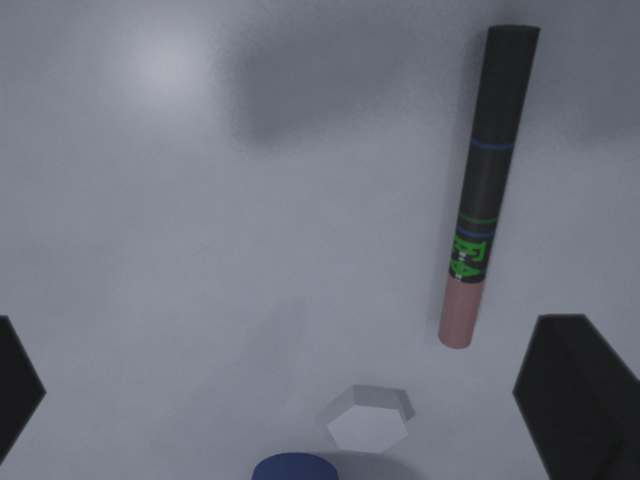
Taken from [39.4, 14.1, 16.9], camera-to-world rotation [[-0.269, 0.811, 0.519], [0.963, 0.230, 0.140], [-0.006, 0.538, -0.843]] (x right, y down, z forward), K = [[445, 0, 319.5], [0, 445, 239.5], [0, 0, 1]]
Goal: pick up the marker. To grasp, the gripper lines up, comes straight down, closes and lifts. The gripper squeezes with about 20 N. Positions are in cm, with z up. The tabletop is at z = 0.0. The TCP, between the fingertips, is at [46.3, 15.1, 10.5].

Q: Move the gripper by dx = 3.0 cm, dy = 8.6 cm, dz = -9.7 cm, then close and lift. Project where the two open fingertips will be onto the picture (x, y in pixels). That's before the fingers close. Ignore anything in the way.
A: [353, 274] and [579, 273]

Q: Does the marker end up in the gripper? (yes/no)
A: yes

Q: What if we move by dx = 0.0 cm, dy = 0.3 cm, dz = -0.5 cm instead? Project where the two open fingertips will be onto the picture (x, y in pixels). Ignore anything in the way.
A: [56, 339] and [525, 339]

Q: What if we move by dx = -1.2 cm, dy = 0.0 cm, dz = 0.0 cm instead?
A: [24, 315] and [554, 315]

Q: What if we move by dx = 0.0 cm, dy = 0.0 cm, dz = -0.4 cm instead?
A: [38, 343] and [517, 343]

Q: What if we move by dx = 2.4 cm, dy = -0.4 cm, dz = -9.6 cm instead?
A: [152, 217] and [398, 216]

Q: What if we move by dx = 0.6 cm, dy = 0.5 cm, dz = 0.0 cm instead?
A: [57, 380] and [530, 380]
